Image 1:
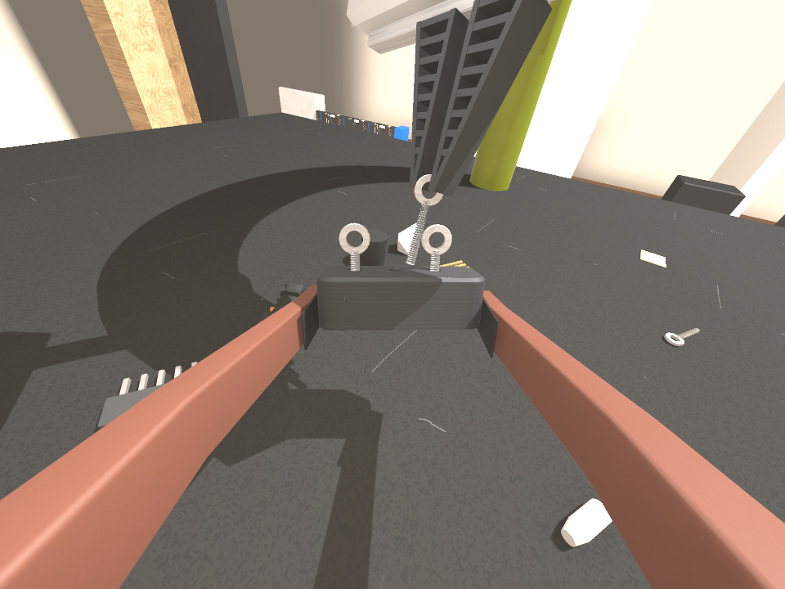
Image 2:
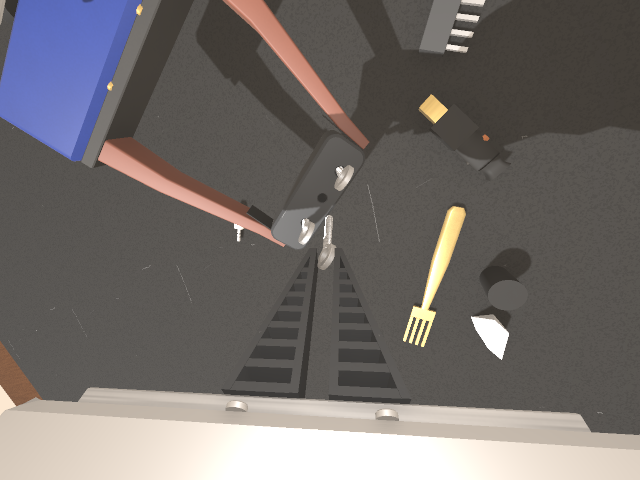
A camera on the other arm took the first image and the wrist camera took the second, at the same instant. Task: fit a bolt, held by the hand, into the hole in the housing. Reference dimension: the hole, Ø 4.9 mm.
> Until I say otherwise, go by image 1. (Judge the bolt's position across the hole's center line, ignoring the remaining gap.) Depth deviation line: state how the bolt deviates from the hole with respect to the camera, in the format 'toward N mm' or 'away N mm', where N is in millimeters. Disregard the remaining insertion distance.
away 9.6 mm
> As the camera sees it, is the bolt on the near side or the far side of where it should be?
the far side
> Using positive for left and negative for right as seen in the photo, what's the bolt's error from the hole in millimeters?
-6.2 mm
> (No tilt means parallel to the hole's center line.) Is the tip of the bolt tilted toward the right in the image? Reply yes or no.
no
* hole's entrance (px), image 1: (395, 269)
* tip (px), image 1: (410, 263)
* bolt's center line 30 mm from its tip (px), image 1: (428, 193)
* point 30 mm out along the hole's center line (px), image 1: (397, 191)
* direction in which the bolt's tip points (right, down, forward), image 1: [-0.23, 0.93, 0.30]
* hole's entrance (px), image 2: (322, 198)
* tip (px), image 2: (329, 217)
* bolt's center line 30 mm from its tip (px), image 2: (326, 254)
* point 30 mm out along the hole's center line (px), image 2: (327, 222)
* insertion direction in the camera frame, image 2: [-0.06, -0.47, 0.88]
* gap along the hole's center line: 0.5 mm
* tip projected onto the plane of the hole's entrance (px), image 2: (329, 217)
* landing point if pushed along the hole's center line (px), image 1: (410, 265)
